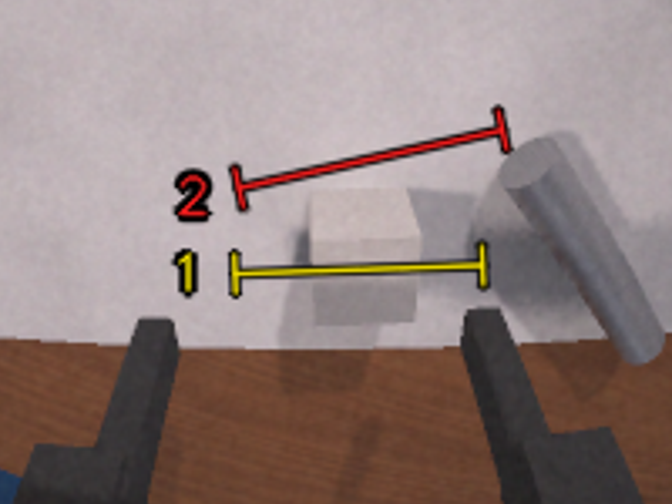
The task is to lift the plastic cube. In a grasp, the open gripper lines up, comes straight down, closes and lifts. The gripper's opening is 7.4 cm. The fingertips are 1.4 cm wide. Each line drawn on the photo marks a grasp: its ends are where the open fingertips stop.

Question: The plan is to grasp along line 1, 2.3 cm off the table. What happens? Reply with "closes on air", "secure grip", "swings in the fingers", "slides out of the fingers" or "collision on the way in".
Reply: secure grip
